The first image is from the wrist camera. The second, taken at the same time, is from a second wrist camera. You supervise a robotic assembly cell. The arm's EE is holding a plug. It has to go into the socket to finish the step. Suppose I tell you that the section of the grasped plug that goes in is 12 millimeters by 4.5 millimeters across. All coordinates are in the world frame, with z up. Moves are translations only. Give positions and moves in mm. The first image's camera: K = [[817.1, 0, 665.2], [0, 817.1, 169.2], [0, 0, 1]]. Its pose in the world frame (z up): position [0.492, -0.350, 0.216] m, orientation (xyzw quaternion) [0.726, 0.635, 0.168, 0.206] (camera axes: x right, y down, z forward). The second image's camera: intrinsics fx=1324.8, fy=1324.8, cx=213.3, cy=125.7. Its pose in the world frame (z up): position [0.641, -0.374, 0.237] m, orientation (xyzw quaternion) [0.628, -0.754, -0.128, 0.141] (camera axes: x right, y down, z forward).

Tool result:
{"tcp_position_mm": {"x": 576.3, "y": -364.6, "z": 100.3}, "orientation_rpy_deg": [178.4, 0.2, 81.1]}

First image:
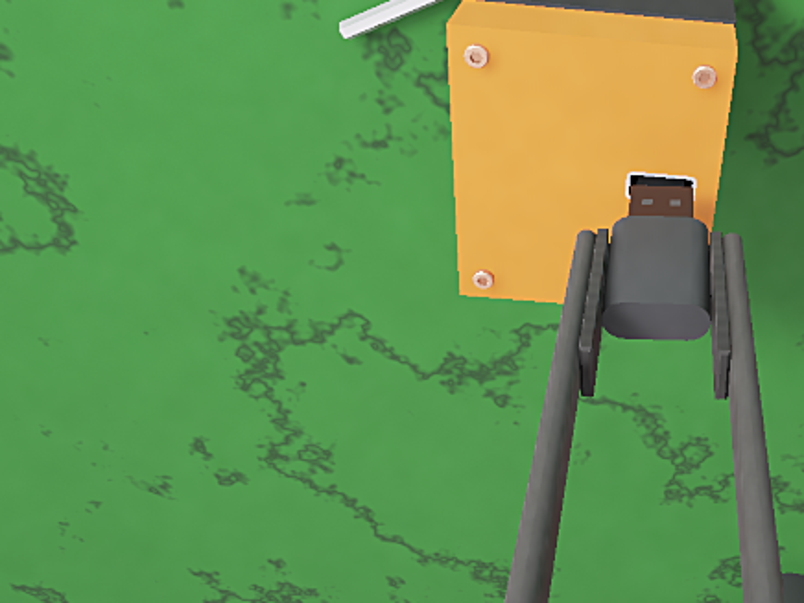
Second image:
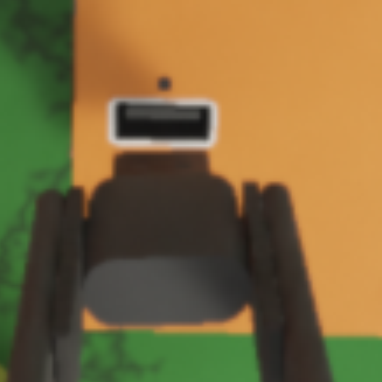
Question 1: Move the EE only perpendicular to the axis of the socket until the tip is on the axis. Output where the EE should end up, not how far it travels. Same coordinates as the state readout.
{"x": 579.2, "y": -365.4, "z": 100.3}
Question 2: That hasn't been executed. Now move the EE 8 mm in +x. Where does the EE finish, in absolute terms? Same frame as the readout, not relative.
{"x": 584.3, "y": -364.6, "z": 100.3}
